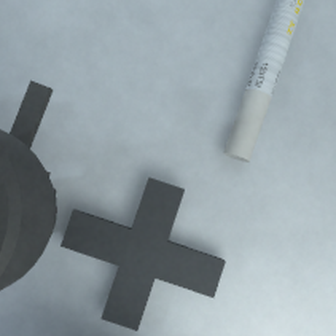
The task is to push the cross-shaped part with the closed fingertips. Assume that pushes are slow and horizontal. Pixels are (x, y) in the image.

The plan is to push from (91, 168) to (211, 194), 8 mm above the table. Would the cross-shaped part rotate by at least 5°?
Yes
